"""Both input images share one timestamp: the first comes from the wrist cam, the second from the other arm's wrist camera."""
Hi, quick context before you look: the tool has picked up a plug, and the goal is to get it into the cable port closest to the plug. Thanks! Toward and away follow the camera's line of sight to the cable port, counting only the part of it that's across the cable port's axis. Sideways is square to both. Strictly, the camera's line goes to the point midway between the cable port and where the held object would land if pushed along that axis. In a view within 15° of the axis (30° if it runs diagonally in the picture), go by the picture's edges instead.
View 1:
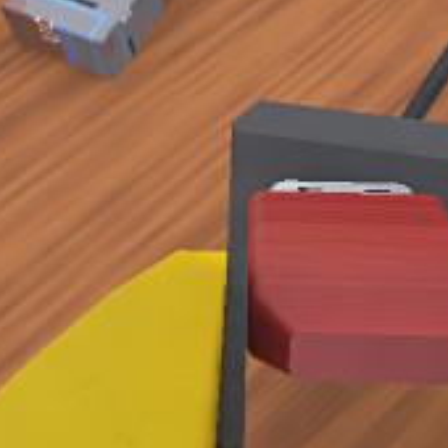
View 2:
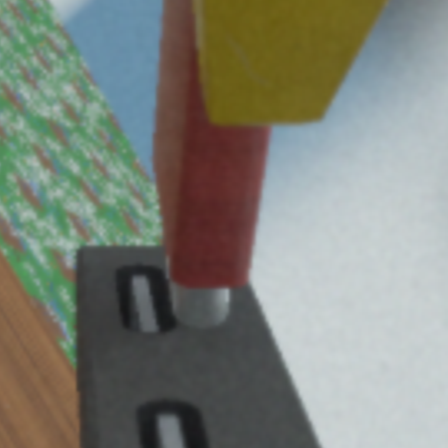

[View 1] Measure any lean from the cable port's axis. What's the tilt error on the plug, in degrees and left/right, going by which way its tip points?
16° left
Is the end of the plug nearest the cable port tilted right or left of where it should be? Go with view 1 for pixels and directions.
left
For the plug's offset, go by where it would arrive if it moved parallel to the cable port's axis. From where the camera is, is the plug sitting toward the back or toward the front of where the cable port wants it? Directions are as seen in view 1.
front
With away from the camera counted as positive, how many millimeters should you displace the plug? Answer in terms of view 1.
5.0 mm
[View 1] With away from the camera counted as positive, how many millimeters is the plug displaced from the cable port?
-5.0 mm
